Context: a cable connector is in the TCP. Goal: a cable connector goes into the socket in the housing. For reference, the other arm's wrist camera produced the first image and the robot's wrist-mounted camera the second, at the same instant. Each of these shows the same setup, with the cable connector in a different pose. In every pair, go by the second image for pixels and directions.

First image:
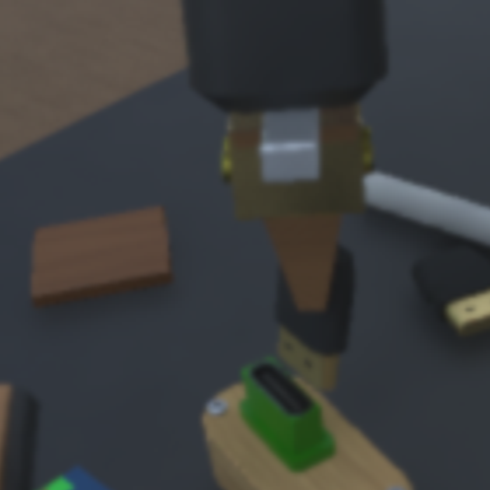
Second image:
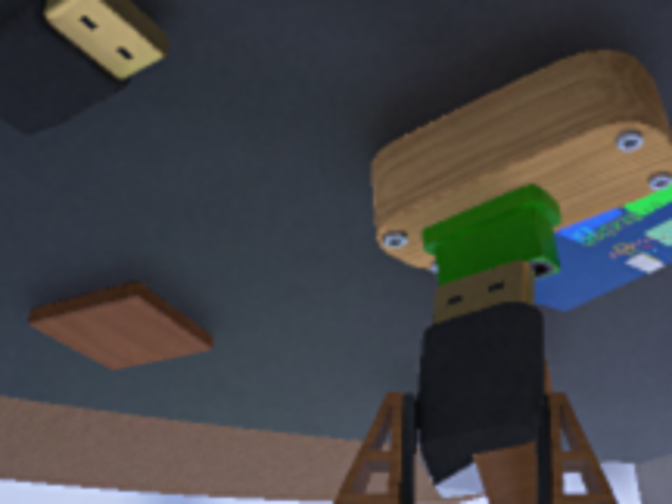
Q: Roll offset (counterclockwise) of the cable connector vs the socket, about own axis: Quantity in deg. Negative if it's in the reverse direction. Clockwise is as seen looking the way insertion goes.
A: 0
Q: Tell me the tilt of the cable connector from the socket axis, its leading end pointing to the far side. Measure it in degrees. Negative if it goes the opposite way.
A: 12
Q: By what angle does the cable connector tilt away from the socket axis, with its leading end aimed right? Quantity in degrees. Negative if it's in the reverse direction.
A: 9
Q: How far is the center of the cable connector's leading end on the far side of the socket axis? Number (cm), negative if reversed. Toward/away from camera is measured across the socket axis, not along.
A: -0.60
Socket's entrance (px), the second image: (500, 283)
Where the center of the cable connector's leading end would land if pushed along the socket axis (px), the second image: (482, 271)

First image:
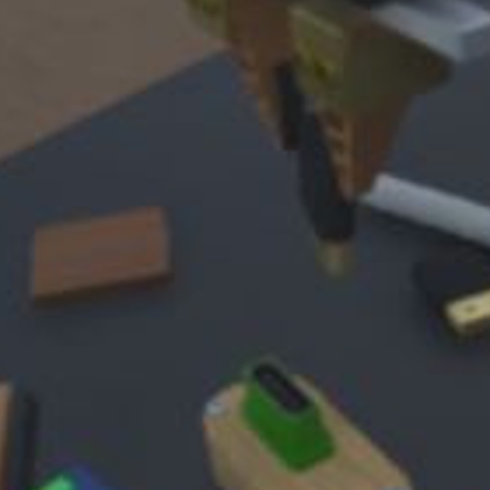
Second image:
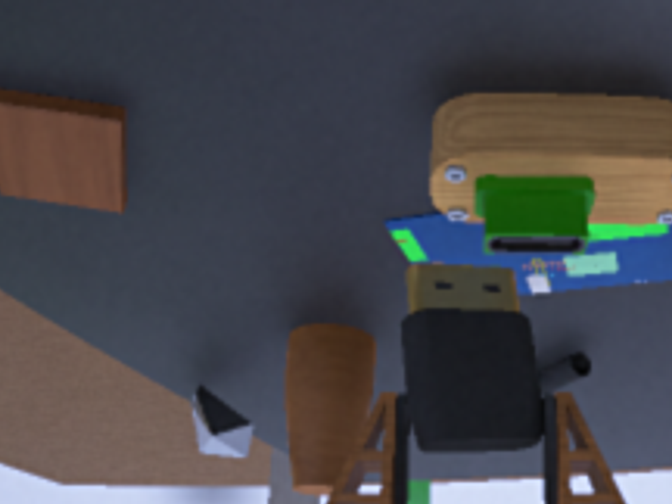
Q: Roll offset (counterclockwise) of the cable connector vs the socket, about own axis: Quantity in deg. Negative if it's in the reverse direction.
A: -18
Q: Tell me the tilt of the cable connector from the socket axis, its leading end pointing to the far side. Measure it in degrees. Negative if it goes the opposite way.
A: 0
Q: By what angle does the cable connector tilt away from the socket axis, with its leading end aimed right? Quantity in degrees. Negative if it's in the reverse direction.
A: -6
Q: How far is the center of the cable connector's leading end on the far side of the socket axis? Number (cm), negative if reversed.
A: -2.42
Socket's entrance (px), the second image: (536, 244)
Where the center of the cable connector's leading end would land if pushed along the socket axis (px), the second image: (461, 180)

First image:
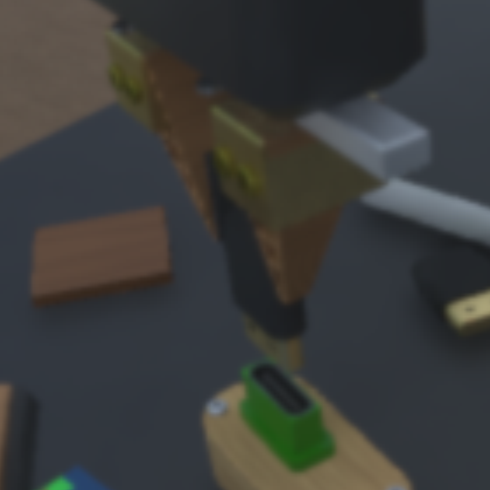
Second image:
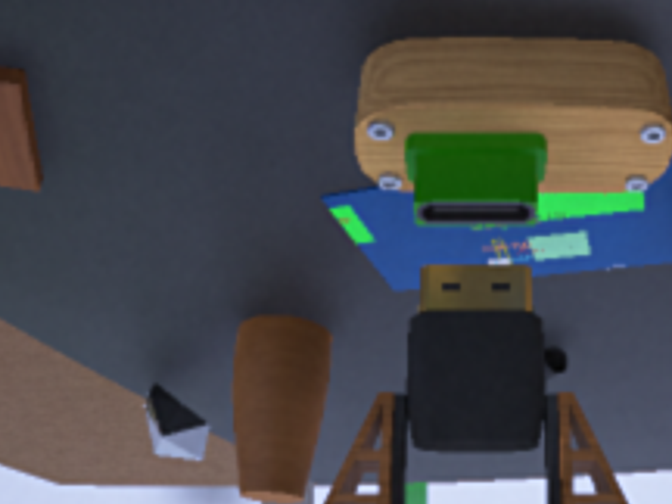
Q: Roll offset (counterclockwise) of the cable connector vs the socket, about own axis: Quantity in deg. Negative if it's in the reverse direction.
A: 0
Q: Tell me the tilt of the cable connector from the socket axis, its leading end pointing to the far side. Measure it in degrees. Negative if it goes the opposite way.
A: 0
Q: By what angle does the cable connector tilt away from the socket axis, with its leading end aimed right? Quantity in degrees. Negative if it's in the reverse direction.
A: 0
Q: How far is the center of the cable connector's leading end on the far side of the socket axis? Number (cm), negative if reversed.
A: 0.00
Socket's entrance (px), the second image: (476, 213)
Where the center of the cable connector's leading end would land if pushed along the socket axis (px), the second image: (476, 213)

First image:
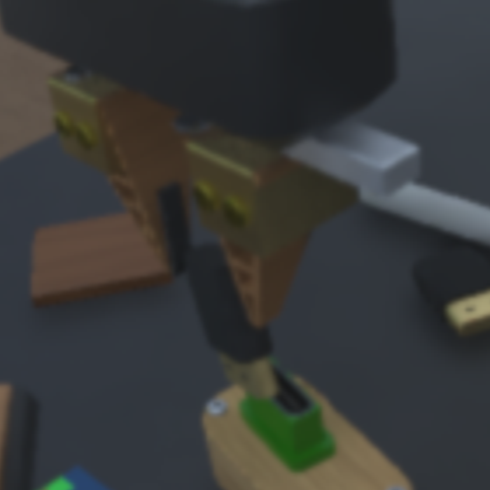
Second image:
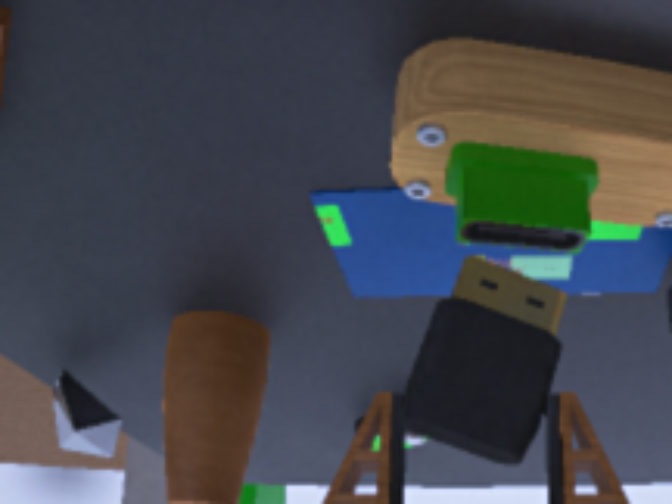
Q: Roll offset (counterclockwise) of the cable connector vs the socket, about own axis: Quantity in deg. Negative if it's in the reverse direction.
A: -1
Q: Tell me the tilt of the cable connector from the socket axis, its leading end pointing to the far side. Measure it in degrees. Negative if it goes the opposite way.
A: 4
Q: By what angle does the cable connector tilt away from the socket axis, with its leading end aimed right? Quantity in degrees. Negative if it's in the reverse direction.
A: 17
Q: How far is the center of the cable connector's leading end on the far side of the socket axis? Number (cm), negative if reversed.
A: 0.62
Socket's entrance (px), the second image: (523, 236)
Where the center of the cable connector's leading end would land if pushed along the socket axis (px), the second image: (514, 254)

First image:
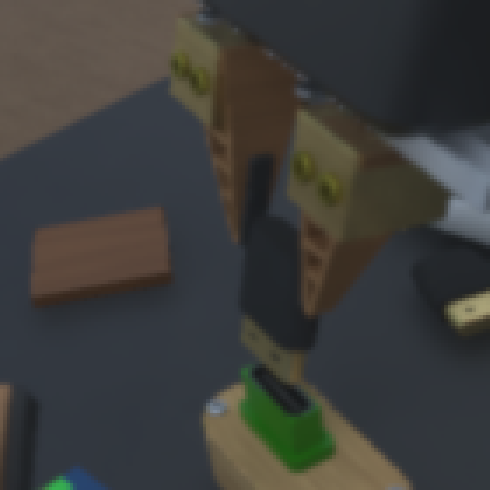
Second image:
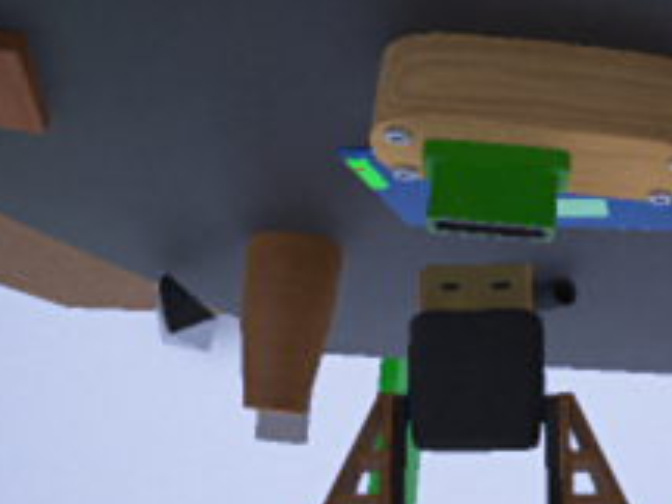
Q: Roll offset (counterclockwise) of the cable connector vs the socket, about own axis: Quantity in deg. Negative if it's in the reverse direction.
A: 4
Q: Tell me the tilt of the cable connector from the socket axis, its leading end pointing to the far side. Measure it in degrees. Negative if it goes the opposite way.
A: 12
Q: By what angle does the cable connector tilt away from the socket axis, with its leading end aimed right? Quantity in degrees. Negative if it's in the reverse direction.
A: -5
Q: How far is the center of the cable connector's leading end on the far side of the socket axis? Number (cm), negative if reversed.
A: 0.03
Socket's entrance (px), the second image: (490, 229)
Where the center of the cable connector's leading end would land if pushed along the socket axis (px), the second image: (479, 229)
